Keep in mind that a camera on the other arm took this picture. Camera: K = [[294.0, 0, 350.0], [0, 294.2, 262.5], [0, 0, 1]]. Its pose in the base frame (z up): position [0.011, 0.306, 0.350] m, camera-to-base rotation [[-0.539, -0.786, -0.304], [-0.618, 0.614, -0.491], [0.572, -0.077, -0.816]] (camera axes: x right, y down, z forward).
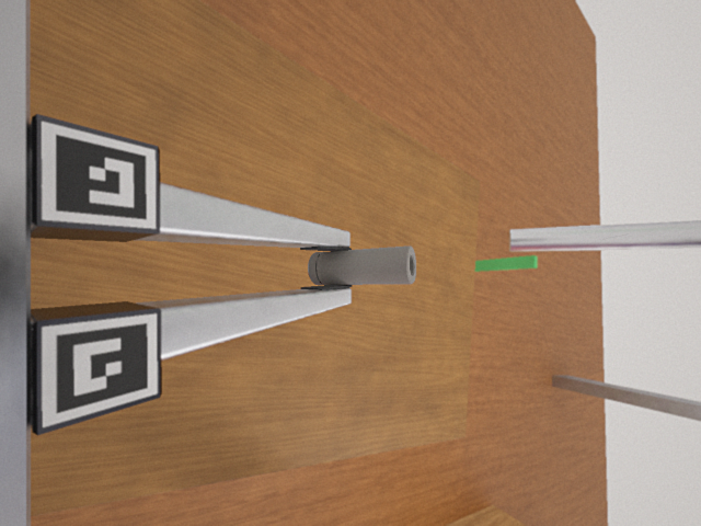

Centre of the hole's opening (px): (412, 264)
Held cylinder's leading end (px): (509, 240)
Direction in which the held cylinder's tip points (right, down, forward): [-0.91, 0.01, 0.41]
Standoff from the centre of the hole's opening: 30 mm
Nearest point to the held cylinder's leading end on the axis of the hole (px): (509, 261)
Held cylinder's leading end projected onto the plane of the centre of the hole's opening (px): (407, 247)
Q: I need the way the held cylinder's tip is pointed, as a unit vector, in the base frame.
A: [0.36, 0.37, -0.86]
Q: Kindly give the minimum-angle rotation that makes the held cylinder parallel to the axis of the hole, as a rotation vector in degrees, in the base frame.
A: [0, 2, 1]
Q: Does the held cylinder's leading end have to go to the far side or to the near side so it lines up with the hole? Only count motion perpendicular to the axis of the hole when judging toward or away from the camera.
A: Far side
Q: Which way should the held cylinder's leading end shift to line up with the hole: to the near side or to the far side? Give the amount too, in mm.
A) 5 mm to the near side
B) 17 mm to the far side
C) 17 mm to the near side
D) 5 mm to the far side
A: D
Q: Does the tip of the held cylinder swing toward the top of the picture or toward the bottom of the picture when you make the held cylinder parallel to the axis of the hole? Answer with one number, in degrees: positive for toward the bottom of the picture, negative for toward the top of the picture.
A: 2
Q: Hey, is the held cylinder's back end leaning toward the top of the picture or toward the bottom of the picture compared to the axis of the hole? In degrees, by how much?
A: Down, 2°
